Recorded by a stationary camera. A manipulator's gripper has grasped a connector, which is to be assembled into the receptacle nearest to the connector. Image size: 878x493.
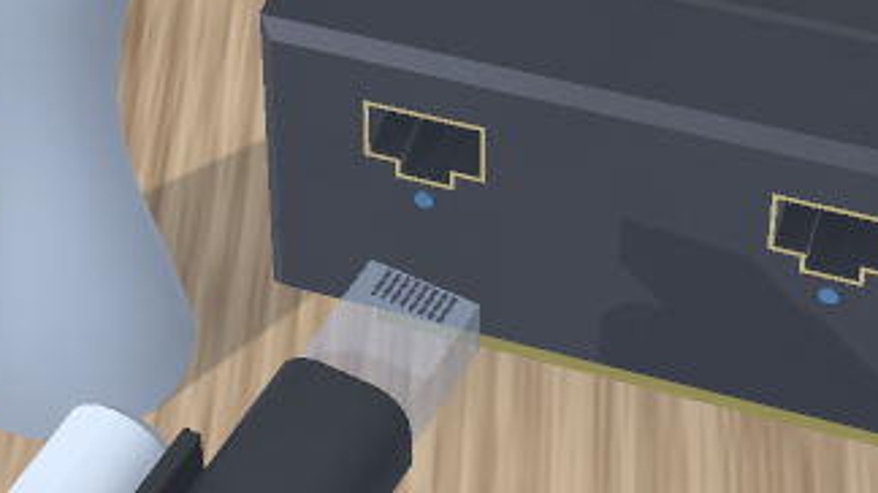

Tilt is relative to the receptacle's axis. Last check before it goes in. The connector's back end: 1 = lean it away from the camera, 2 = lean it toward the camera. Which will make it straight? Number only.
2

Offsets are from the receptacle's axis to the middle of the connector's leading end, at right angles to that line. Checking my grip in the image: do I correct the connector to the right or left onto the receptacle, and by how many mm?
Left, 6.3 mm

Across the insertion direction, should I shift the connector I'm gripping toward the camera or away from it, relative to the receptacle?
I should shift it away from the camera.

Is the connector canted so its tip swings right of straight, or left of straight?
Right
